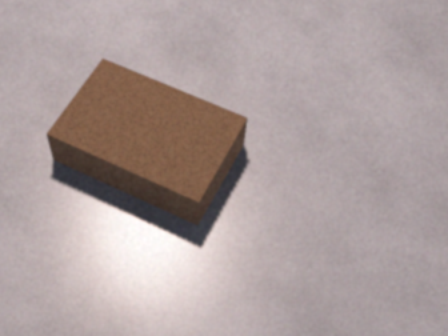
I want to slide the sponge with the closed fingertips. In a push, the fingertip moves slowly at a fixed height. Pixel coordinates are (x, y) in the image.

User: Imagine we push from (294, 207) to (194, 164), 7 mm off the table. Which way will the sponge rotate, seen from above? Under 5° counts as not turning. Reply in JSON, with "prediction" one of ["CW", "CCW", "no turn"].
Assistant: {"prediction": "no turn"}
